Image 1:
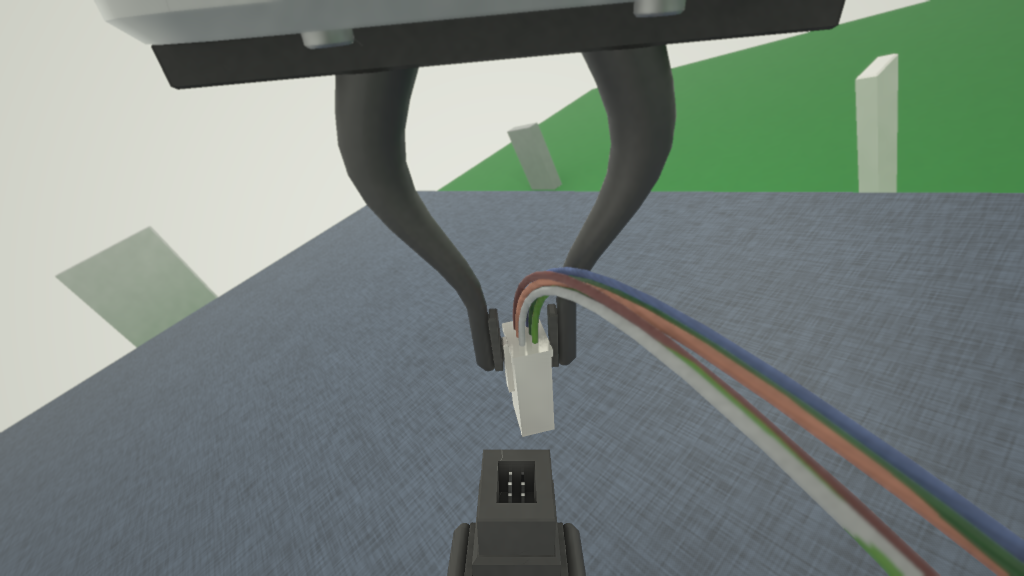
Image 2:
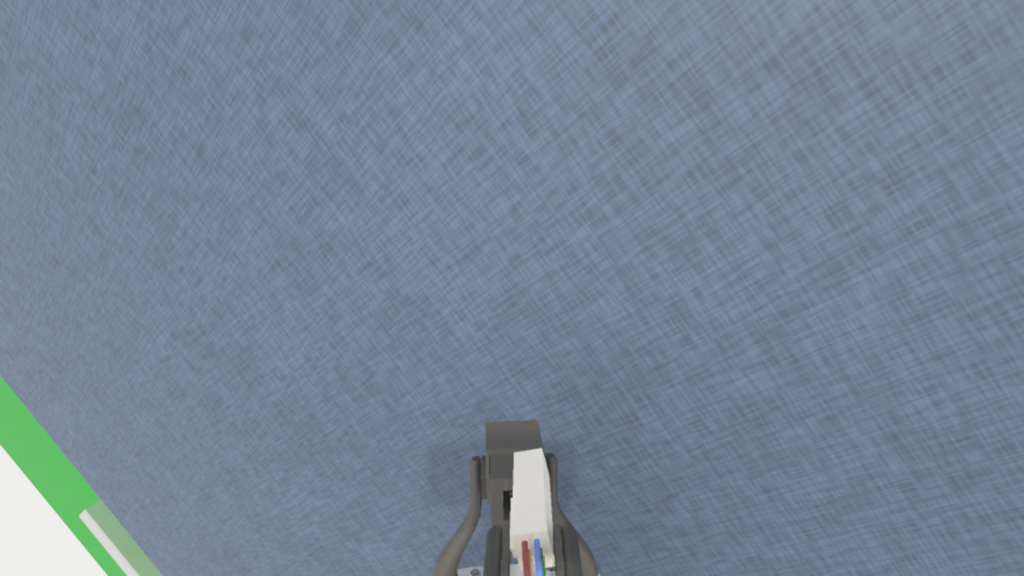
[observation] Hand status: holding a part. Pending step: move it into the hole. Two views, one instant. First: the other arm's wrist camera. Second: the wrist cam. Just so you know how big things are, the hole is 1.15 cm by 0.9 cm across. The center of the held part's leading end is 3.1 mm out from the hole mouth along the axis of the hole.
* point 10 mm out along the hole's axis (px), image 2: [519, 529]

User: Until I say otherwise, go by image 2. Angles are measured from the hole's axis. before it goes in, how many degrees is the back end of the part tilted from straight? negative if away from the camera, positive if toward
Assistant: -7°

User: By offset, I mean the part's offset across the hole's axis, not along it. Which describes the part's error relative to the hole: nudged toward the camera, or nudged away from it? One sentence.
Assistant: It's nudged toward the camera.

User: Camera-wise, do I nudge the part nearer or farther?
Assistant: farther

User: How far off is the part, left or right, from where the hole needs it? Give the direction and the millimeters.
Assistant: 6.0 mm right

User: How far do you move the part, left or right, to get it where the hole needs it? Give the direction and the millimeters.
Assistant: 6.0 mm left

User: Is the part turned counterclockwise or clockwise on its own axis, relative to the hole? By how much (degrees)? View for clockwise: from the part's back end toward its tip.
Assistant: counterclockwise, 12°

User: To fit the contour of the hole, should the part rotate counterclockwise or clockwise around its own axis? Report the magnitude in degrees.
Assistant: clockwise, 12°
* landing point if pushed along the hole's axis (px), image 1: [532, 425]
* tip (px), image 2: [531, 463]
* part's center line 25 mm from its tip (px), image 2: [533, 538]
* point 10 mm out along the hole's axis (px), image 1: [516, 450]

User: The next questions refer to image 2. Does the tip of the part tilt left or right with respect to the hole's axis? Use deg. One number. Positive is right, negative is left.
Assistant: 5
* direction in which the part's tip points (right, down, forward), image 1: [0.08, 0.82, 0.56]
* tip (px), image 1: [533, 417]
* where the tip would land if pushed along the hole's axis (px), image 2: [530, 457]
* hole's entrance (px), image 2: [517, 505]
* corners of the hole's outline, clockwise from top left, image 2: [502, 490], [531, 489], [531, 519], [503, 520]
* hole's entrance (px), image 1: [516, 481]

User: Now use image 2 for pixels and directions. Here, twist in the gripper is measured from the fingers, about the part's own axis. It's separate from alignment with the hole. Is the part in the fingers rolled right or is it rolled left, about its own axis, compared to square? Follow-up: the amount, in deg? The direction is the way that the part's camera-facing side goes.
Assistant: left, 11°

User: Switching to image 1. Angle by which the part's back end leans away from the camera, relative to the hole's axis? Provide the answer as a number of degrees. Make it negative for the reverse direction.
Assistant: -7

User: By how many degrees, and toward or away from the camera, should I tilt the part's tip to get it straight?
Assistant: 7 degrees, toward the camera.

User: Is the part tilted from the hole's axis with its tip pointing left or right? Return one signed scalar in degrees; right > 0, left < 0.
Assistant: 4
